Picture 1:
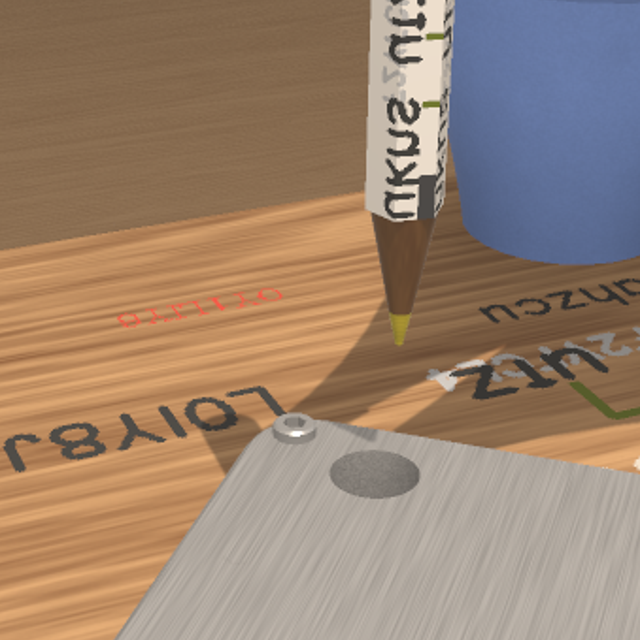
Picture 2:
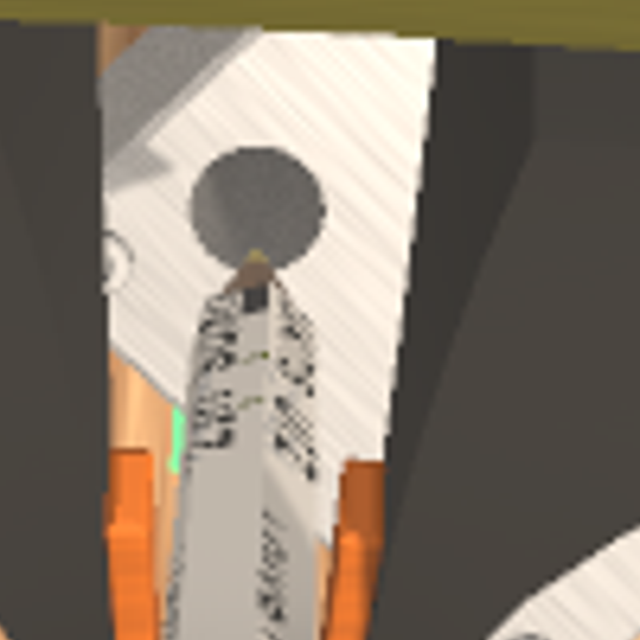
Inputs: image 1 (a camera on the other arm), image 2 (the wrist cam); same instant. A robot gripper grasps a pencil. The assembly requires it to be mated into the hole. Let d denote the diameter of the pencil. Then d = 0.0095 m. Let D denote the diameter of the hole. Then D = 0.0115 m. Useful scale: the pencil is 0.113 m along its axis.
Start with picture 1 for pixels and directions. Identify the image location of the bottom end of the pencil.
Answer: (398, 343)

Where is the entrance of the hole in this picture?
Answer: (374, 473)

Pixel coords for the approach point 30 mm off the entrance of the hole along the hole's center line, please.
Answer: (382, 258)

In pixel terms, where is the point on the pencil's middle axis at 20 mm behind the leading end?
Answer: (405, 190)

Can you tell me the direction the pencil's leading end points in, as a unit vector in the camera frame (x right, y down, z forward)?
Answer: [0.00, 0.87, 0.49]

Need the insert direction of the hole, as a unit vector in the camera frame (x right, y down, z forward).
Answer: [0.00, 0.87, 0.49]

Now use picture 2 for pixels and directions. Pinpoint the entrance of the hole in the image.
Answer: (257, 209)

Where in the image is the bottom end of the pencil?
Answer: (256, 255)

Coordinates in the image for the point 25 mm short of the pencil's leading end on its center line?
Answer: (251, 377)

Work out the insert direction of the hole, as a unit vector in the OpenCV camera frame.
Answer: [0.02, -0.48, 0.88]

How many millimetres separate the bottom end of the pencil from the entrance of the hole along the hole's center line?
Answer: 18.2 mm

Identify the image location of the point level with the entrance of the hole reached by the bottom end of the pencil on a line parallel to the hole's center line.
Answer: (260, 180)

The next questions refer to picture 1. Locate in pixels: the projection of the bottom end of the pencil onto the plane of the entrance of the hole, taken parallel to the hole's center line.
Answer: (393, 469)

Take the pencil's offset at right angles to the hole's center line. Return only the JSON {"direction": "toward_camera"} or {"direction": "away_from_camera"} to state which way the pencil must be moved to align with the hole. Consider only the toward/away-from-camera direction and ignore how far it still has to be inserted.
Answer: {"direction": "toward_camera"}

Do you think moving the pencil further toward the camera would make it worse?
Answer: No

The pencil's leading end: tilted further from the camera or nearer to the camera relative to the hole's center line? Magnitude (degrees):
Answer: 0.0 deg
